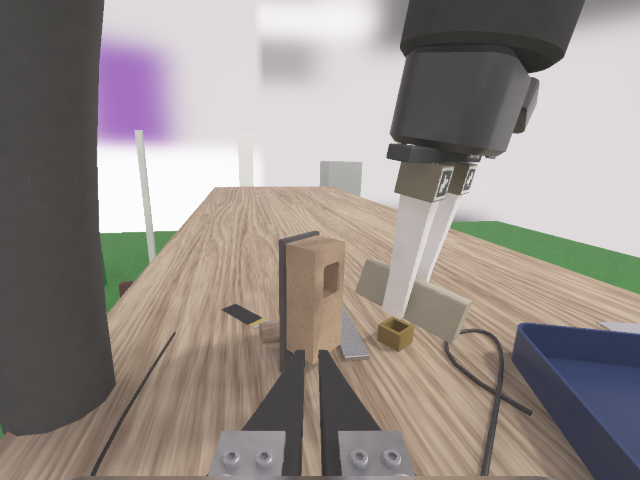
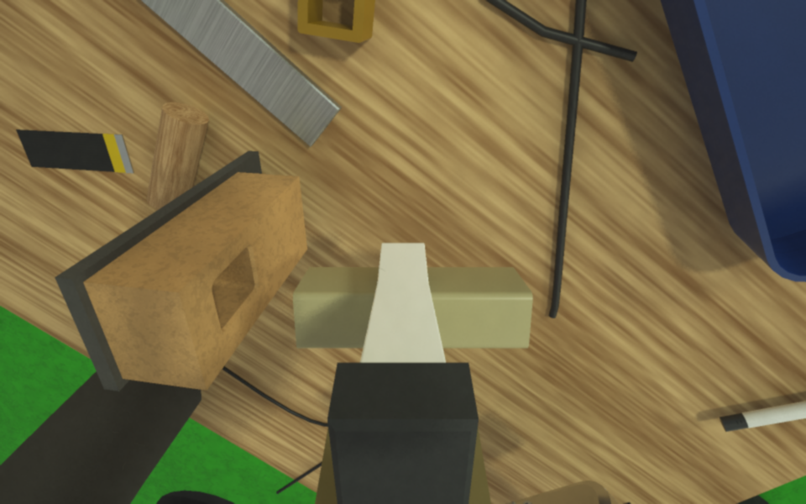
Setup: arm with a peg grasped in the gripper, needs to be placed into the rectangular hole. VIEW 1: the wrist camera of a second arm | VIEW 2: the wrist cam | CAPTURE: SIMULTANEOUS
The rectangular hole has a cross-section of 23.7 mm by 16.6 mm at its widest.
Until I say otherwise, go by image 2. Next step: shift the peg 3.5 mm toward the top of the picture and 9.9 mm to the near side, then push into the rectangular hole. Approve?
Not yet. That move goes the wrong way. Swing the peg's tail end 6° toward the bottom of the picture and 7° to the near side, pivoting on its leading end. Roll it 13° counterclockwise, as seen from its tail end. Shift the peg 3.5 mm toward the top of the picture and 9.9 mm to the far side. Then slide it straight in.
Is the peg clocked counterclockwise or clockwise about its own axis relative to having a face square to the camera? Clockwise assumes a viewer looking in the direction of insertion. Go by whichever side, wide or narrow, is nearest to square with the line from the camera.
counterclockwise
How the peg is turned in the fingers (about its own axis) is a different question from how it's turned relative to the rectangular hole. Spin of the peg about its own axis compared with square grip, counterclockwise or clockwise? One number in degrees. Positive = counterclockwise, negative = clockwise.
-13
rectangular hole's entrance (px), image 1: [331, 280]
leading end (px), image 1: [366, 275]
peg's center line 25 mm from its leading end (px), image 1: [400, 292]
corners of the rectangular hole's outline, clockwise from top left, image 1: [324, 267], [339, 261], [337, 292], [323, 299]
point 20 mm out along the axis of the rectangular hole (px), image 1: [355, 288]
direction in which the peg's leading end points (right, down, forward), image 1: [-0.74, -0.33, 0.58]
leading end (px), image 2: [303, 305]
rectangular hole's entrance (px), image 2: [237, 286]
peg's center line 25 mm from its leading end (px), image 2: [391, 305]
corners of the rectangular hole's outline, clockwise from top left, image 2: [250, 245], [258, 287], [223, 331], [212, 285]
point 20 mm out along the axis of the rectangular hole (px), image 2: [298, 292]
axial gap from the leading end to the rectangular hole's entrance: 25.8 mm
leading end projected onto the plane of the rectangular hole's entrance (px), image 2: [219, 296]
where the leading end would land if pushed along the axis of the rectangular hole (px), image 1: [334, 266]
